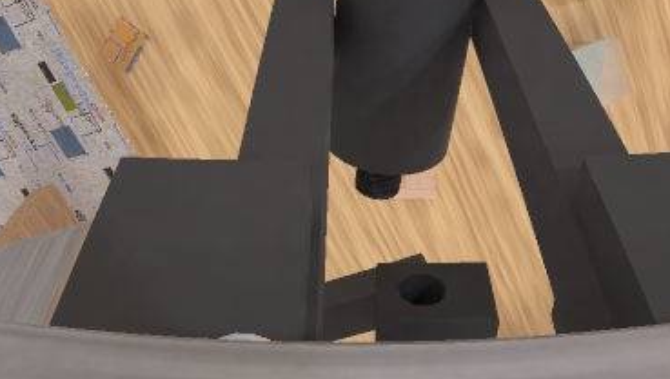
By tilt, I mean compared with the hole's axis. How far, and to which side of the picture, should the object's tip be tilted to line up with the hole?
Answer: 4.9° to the right

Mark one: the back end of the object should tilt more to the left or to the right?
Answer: left

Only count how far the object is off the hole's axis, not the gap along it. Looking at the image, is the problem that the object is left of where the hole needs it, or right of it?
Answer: It's left of it.

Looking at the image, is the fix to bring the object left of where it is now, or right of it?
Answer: The fix is to bring it right.

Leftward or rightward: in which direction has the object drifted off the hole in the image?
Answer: Leftward
